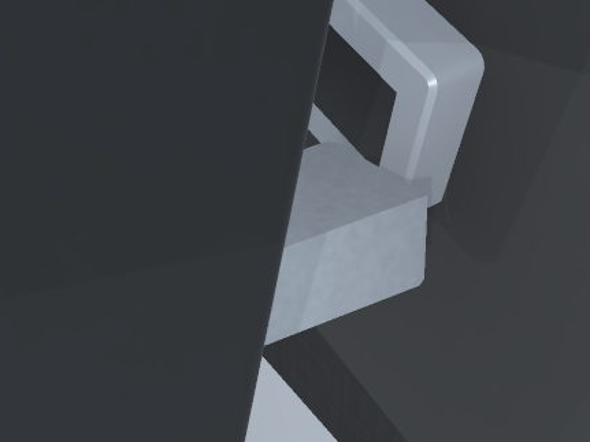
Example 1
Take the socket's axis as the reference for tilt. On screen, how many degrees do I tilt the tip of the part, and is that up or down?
5°, up

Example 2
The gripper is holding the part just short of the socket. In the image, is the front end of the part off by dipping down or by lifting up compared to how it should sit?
down

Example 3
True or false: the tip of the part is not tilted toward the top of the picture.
True

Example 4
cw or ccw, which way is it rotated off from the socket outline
ccw

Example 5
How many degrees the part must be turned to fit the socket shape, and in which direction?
22° clockwise

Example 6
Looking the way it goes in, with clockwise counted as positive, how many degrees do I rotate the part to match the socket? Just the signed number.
+22

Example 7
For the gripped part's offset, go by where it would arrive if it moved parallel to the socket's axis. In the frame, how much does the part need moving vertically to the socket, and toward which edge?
9.8 mm, toward the top edge
